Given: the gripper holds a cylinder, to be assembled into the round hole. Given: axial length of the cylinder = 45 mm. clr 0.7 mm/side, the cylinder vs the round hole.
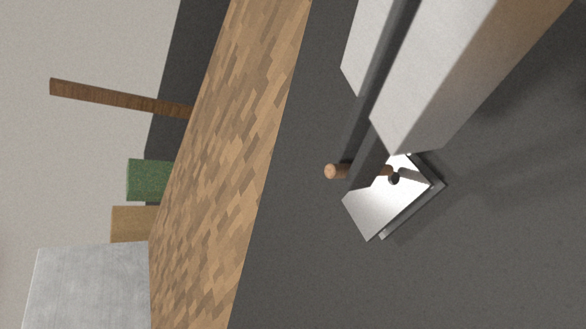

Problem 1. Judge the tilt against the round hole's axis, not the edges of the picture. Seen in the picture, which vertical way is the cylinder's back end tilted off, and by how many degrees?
Down, 5°
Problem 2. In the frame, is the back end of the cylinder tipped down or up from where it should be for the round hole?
down
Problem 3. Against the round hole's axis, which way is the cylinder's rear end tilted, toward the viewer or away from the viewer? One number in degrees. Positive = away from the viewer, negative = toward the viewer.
-5
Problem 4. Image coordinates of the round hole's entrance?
(393, 178)
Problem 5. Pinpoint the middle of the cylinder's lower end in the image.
(389, 170)
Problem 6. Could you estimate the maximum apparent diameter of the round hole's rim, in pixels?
14
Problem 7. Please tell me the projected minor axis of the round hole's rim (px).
13
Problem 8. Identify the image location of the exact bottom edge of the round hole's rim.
(392, 185)
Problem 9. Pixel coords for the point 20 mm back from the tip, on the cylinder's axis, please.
(365, 170)
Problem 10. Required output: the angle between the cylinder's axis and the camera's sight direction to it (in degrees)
30
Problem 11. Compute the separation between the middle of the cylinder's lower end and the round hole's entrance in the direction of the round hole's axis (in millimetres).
5
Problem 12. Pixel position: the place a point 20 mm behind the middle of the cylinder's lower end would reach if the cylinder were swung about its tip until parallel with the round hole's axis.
(362, 166)
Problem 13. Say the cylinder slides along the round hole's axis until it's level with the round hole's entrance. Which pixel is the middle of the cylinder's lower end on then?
(395, 170)
